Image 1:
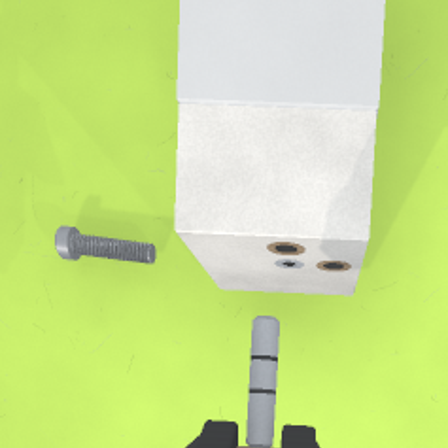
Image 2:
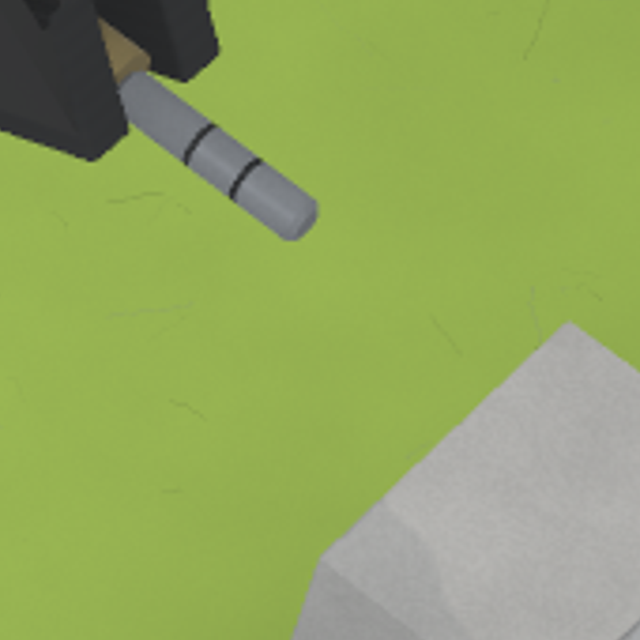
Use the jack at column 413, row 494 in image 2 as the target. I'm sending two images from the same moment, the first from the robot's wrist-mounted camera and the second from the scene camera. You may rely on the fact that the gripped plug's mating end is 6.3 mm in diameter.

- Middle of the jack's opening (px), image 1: [286, 248]
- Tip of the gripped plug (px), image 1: [266, 317]
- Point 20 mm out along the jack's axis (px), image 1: [282, 319]
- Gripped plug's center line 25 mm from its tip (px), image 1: [260, 426]
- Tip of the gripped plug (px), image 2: [307, 225]
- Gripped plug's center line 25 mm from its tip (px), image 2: [153, 109]
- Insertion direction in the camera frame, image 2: [0.73, 0.57, -0.38]
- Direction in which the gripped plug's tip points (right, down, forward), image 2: [0.73, 0.57, -0.38]
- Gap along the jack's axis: 26 mm
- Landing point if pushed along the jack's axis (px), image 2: [471, 347]
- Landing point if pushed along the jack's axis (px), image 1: [271, 202]
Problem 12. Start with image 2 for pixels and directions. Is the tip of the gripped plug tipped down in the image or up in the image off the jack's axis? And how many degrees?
0°
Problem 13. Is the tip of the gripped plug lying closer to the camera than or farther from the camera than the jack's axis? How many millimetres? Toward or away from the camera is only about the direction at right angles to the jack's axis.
Closer, 24 mm
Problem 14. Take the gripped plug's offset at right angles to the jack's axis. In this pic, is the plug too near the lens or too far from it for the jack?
Too near
